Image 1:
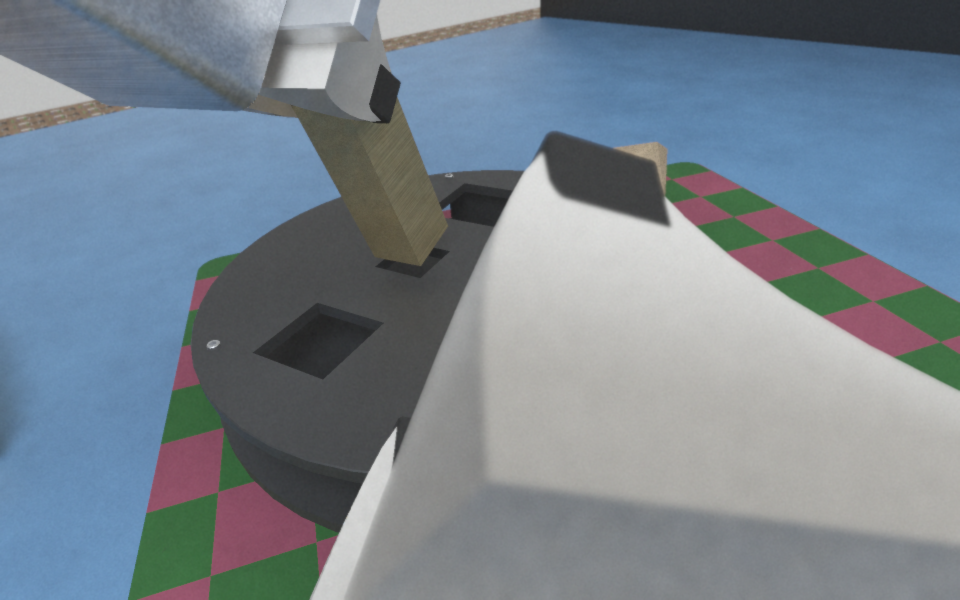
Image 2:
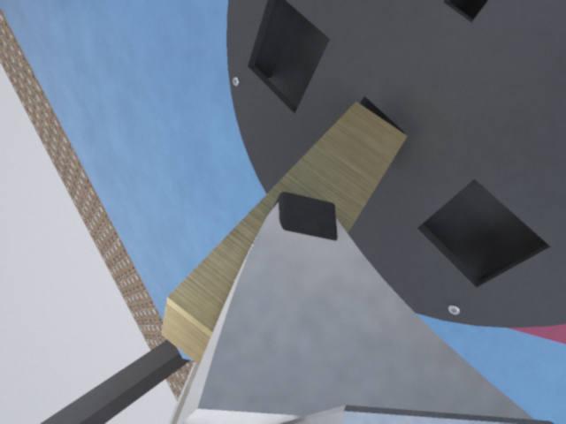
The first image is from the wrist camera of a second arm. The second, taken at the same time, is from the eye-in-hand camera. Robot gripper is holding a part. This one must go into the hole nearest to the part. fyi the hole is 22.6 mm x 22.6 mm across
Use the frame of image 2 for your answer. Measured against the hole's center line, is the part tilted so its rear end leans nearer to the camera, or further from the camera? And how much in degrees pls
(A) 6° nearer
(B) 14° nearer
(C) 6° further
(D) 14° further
A

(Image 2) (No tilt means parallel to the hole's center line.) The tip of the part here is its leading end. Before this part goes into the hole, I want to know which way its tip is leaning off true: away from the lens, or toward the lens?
Away from the lens

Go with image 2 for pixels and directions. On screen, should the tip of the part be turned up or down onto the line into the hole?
down

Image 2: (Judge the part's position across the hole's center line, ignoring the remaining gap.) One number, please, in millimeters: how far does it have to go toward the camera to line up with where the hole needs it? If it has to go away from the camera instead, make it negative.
-5.0 mm

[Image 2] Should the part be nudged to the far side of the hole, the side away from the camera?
Yes
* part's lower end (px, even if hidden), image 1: x=412, y=242
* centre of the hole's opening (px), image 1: x=412, y=258
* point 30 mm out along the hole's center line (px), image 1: x=401, y=191
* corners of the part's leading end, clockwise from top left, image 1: x=404, y=222, x=446, y=228, x=420, y=265, x=377, y=257
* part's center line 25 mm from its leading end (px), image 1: x=388, y=193
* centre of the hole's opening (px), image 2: x=369, y=135
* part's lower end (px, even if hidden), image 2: x=366, y=140
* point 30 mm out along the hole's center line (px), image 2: x=324, y=154
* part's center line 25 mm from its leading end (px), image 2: x=341, y=173
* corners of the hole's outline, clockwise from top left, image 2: x=364, y=95, x=405, y=132, x=373, y=172, x=338, y=137
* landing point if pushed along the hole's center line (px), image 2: x=380, y=134
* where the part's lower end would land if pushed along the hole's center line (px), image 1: x=415, y=264

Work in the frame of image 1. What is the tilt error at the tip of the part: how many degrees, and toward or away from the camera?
11° away from the camera

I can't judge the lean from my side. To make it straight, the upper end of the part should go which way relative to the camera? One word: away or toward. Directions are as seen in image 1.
away
